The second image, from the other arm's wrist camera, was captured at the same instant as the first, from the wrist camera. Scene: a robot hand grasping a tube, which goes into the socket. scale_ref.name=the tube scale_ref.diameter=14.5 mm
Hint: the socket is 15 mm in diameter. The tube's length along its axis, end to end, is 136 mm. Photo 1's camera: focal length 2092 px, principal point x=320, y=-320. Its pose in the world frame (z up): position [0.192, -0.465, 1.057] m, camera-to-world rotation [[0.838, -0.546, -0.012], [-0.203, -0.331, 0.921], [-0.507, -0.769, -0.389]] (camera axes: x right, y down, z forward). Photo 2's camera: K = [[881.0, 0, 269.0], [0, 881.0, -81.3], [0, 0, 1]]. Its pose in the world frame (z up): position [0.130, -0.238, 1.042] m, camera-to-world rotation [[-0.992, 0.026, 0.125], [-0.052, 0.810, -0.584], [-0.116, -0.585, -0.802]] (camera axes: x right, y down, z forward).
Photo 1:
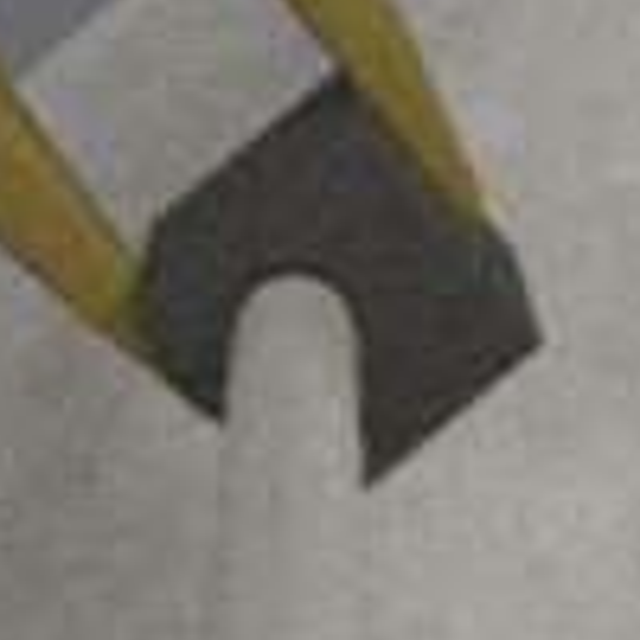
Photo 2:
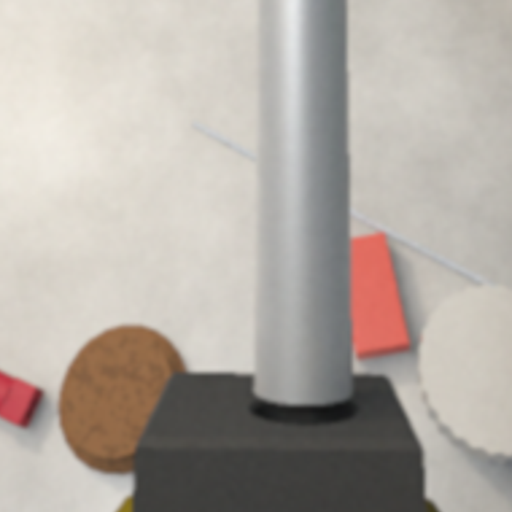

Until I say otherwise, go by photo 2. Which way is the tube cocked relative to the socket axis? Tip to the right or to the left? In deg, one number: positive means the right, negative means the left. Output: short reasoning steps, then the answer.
Tip at x=303, y=390
50 mm back along its center line: x=302, y=45
If it were straight, that would be at x=302, y=45
The difference has a component of 0.2 px to the left
At about 6.27 px/mm, that's 0.2 / 6.27 = 0.0 mm
Its back end leans asin(0.0 / 50) = 0° that way
Answer: 0

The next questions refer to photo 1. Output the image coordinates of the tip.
x=294, y=335

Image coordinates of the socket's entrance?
x=294, y=329

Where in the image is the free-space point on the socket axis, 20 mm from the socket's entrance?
x=292, y=389

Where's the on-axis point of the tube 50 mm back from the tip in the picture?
x=289, y=509

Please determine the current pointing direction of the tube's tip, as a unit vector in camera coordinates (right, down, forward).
[0.00, -0.03, 1.00]

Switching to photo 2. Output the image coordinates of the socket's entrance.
x=304, y=408

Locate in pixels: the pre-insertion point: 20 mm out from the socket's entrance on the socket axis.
x=303, y=261

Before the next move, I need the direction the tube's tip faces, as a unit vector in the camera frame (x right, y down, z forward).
[-0.01, 0.97, -0.25]

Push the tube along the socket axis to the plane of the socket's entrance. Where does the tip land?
x=303, y=408

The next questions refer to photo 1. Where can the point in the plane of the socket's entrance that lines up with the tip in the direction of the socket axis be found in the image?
x=294, y=328
